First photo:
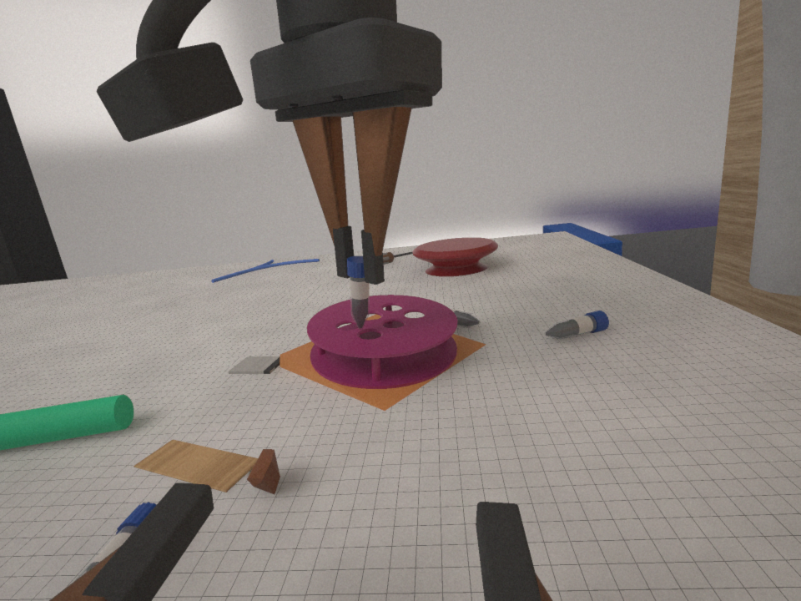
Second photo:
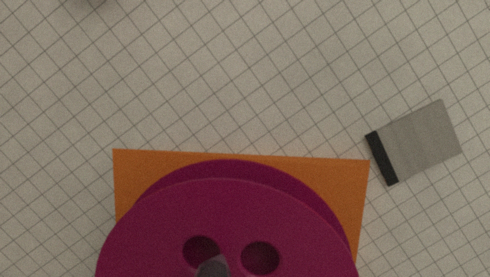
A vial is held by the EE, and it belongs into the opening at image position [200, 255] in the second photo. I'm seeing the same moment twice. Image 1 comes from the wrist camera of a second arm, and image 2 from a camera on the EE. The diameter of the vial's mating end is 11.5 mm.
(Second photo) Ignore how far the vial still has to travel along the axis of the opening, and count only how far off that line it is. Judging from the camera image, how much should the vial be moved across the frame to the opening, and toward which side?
7.3 mm toward the left

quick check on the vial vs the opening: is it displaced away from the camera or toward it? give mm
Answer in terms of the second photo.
toward the camera, 2.8 mm

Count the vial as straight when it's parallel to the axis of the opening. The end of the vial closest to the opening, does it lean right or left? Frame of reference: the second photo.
It leans right.

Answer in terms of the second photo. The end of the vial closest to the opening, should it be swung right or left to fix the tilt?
It should be swung left.
